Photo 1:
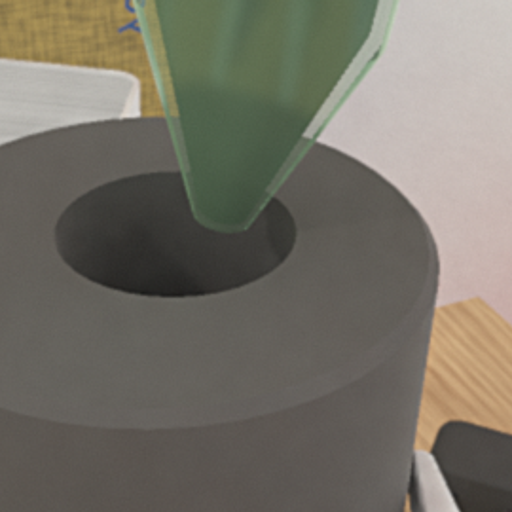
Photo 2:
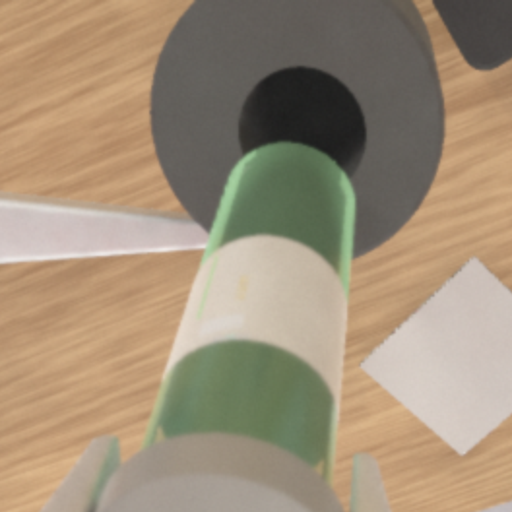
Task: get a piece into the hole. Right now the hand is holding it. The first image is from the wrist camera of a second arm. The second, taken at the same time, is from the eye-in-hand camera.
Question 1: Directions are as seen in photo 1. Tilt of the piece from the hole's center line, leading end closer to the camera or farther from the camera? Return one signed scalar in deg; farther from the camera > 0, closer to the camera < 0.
-1
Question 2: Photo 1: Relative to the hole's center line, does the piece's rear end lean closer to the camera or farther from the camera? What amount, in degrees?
Farther, 1 degree
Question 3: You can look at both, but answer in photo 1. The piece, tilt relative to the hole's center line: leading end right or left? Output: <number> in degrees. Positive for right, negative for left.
-11
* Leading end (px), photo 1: [221, 217]
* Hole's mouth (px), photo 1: [176, 229]
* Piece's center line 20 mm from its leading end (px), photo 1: [253, 50]
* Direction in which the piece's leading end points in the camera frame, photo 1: [-0.23, 0.73, 0.64]
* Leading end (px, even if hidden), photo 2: [299, 160]
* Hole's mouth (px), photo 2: [302, 134]
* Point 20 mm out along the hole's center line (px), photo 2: [293, 152]
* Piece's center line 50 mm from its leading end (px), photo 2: [278, 265]
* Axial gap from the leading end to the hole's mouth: 1.8 mm
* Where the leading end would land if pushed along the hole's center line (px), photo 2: [299, 158]
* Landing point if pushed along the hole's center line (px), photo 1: [222, 230]
